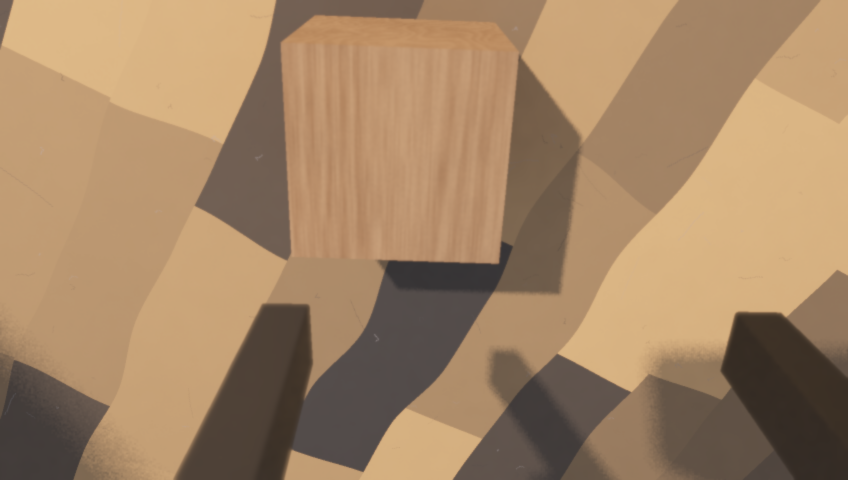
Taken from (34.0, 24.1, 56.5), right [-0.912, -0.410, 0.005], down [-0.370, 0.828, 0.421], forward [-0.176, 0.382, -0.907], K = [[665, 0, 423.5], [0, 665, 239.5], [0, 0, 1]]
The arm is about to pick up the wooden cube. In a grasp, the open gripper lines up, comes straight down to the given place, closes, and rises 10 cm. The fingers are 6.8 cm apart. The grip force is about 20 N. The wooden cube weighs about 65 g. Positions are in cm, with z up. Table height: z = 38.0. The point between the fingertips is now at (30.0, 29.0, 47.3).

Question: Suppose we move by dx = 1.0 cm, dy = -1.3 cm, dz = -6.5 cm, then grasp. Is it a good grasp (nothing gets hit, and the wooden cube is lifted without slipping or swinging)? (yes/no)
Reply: no
